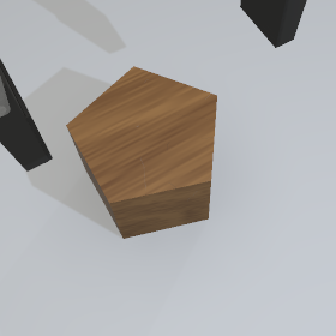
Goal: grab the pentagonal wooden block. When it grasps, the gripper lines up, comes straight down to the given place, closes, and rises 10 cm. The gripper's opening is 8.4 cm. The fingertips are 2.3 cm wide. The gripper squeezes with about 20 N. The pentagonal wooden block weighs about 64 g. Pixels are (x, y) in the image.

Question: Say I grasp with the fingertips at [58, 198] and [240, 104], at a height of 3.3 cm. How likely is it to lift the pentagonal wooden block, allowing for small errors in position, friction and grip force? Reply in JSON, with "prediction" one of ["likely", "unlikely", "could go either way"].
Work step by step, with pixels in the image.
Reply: Way in: clear.
The fingers overlap it by 1.0 cm from their tips.
Width at the pads: 5.8 cm
Once gripped, the pads press on it head-on.
Weight: about 64 g
Center of mass: [151, 155], 0.4 cm horizontally from the middle of where it's gripped
The pads can hold that.
Answer: {"prediction": "likely"}
